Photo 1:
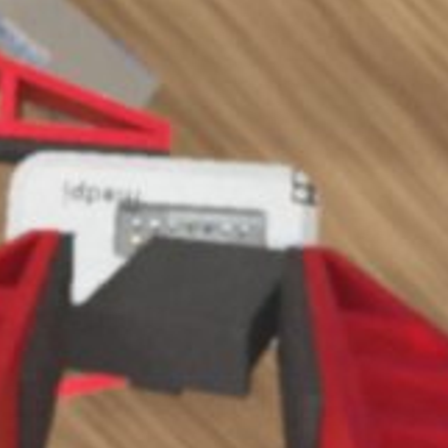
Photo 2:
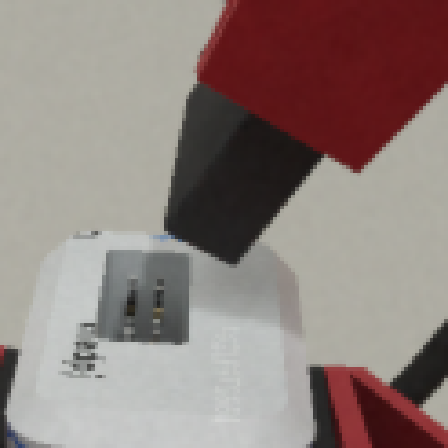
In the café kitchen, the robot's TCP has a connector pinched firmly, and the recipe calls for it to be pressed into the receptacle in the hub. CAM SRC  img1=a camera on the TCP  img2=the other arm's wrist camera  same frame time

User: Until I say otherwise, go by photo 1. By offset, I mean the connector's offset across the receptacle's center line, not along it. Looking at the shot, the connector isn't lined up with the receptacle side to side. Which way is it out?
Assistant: Right
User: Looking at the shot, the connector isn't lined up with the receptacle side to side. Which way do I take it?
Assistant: Left
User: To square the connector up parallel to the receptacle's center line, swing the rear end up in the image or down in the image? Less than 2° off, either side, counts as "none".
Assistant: Up
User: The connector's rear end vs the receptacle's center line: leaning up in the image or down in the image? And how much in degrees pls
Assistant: 25° down
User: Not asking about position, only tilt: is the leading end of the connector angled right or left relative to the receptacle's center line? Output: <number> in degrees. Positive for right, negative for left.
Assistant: 20
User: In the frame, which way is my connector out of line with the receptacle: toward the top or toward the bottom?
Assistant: bottom
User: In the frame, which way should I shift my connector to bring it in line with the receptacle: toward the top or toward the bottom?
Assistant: top
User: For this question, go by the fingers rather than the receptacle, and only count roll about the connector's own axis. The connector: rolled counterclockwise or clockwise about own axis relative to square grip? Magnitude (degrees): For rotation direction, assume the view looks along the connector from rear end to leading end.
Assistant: 5° counterclockwise
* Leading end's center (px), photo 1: (225, 268)
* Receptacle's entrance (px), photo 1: (190, 233)
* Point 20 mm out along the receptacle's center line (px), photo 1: (192, 216)
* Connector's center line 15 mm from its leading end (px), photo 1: (186, 312)
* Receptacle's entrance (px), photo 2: (145, 293)
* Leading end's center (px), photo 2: (209, 179)
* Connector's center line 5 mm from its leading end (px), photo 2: (238, 141)
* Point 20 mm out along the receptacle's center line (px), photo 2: (156, 76)
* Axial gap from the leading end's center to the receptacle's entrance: 9.5 mm
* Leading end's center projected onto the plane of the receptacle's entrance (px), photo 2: (202, 276)
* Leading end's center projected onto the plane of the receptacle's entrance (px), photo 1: (222, 273)
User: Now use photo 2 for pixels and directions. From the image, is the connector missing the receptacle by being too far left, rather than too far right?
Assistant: No
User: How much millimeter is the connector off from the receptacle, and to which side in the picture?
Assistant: 5.2 mm to the right
